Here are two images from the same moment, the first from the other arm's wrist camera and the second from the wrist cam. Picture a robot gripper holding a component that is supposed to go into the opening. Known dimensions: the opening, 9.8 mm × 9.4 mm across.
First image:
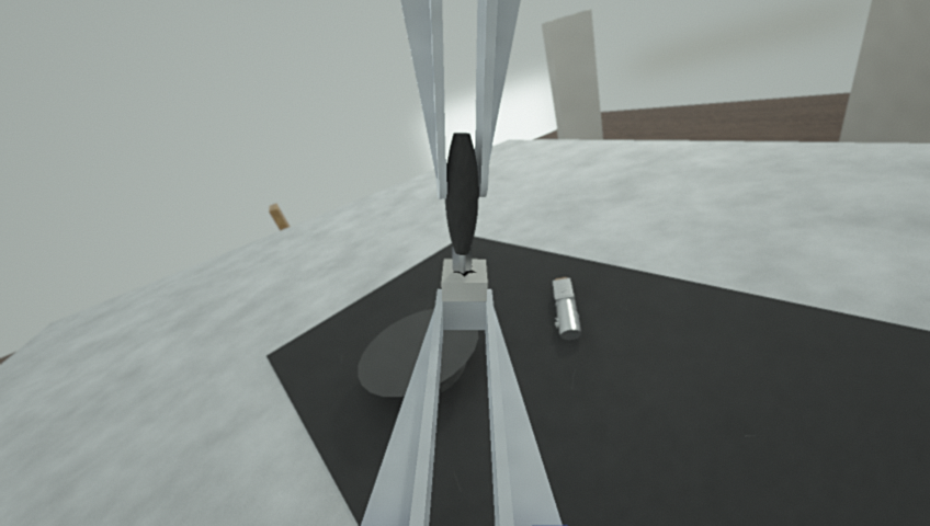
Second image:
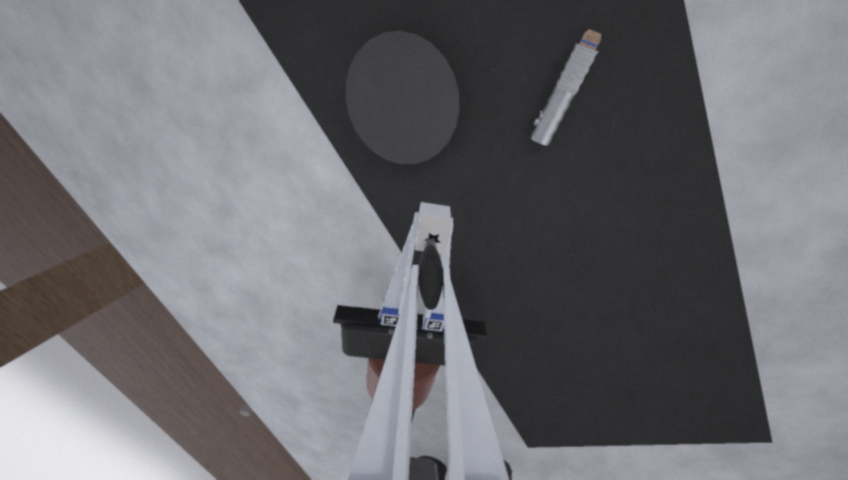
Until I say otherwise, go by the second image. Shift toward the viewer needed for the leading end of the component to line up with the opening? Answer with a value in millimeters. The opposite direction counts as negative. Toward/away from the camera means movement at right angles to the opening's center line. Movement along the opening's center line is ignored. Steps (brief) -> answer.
The second image: tip at [430, 242], opening at [432, 239]
The first image: tip at [461, 269], opening at [464, 270]
Let g be the gap along the axis, d the offset away from the second image's camera, and s the offset to the right in the second image
s ≈ -1.5 mm
In the second image it looks 2.0 mm out along the axis: 0.58 g + 0.81 d + 0.01 s = 2.0
In the first image it looks 0.5 mm out along the axis: 0.85 g - 0.52 d + 0.08 s = 0.5
Solving: g = 1.6 mm, d = 1.4 mm
=> 1.4
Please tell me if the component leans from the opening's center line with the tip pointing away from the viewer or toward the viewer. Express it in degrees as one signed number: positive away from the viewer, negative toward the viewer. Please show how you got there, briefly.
If it were straight, the component would be seen about 36° from end-on
It's seen about 31° from end-on
Its rear end leans 36 - 31 = 5° toward the viewer, so its tip points away from the viewer
=> 5
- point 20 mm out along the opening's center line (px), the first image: [464, 228]
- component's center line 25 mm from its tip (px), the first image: [461, 213]
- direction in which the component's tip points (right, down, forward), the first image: [-0.02, 0.88, 0.48]
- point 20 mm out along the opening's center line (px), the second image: [432, 260]
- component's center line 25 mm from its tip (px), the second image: [430, 266]
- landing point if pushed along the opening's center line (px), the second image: [430, 241]
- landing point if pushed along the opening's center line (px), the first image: [461, 272]
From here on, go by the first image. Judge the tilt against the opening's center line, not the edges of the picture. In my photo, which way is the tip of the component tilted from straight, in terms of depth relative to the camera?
Toward the camera
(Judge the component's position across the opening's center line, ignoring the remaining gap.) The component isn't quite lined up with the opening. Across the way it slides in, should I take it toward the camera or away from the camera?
away
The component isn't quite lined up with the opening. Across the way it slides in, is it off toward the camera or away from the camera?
toward
